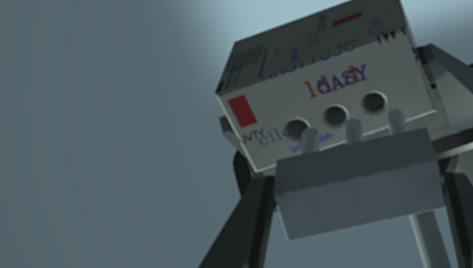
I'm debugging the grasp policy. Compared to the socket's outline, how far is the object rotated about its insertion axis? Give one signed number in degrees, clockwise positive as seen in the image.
8°

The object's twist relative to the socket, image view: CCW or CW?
CW

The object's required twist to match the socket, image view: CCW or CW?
CCW

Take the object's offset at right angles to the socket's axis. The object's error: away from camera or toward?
Toward the camera.

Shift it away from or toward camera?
Away

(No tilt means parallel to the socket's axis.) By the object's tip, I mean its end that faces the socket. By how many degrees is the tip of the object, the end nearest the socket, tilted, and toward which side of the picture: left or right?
2° to the left

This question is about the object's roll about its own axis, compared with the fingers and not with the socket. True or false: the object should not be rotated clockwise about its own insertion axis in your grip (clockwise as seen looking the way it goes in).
False

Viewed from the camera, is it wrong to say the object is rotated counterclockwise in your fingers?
No

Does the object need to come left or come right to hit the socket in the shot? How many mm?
Left, 4.9 mm

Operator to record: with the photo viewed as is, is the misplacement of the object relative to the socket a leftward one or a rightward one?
Rightward
